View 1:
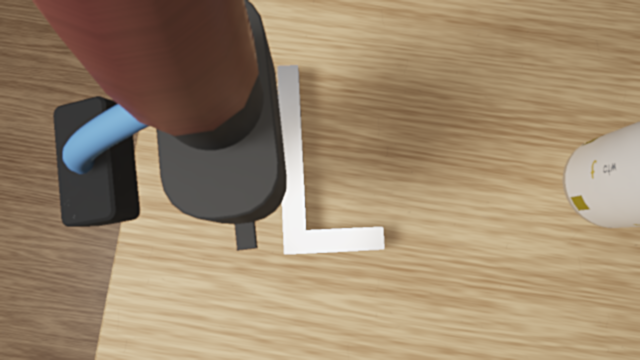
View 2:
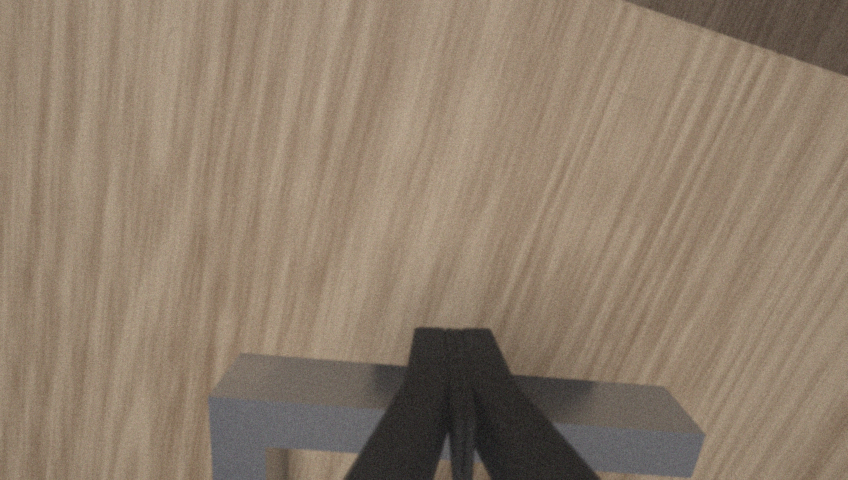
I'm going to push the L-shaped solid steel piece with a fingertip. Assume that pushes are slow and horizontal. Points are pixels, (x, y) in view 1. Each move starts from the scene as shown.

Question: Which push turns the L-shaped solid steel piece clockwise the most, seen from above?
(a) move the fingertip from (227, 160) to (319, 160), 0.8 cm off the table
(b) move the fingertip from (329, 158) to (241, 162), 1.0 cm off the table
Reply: (a)

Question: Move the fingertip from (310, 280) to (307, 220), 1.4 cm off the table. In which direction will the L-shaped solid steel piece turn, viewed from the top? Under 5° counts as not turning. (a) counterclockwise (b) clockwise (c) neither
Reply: c

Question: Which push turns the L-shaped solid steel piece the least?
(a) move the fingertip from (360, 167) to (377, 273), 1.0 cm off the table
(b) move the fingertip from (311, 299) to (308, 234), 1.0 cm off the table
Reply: (b)
